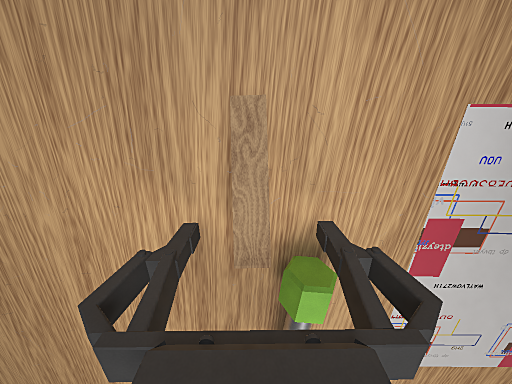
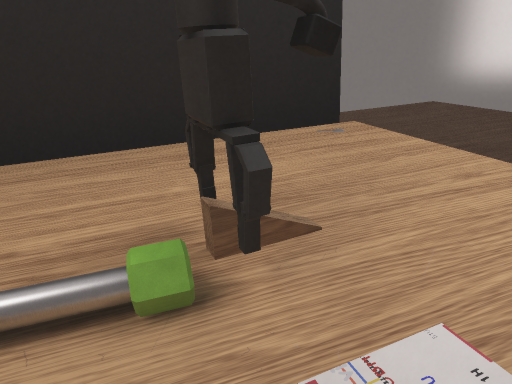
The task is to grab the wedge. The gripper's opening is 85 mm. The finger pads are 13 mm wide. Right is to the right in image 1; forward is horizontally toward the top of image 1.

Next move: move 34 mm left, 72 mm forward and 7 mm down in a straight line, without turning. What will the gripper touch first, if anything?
Nothing
